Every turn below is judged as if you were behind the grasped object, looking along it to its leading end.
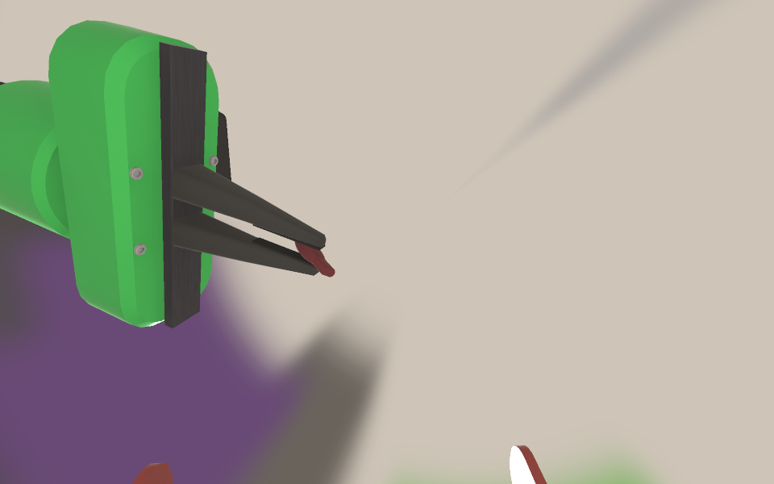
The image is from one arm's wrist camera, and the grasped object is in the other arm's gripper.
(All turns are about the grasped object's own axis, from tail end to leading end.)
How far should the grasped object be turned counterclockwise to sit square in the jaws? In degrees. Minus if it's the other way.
-25

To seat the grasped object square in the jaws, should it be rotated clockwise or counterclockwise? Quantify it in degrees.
clockwise, 25°
